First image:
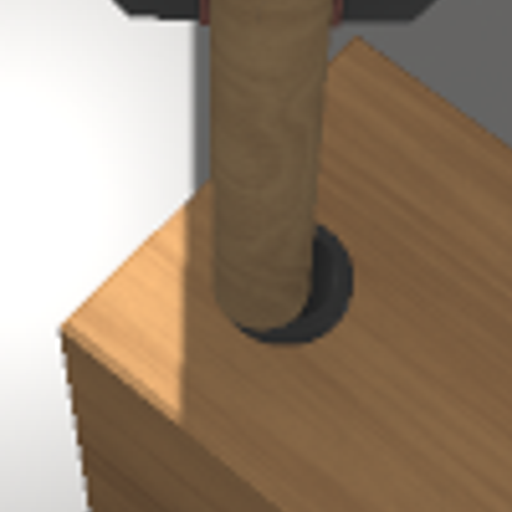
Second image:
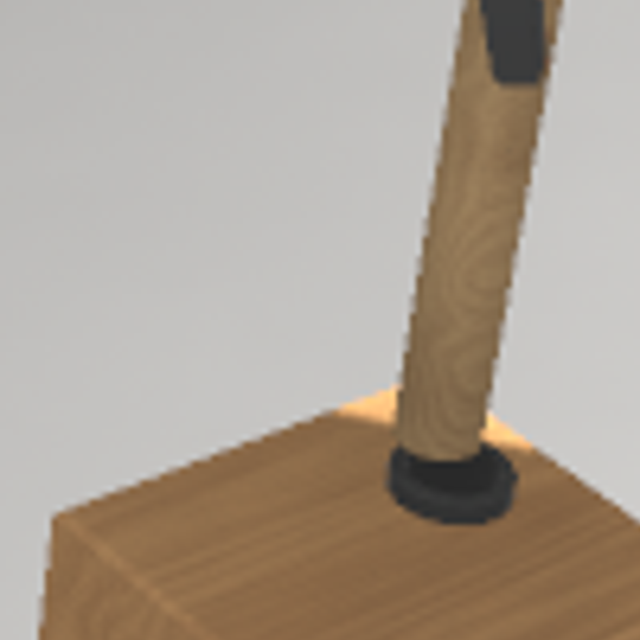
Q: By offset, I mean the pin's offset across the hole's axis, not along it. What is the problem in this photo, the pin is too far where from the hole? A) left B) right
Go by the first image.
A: A
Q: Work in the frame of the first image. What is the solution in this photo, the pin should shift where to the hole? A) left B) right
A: B
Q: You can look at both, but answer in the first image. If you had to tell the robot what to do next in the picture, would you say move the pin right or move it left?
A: I'd say move it right.
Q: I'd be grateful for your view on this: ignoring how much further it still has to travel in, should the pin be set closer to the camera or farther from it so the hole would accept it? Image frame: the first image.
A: farther
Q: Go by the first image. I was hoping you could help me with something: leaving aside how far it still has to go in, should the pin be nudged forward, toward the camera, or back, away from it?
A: back
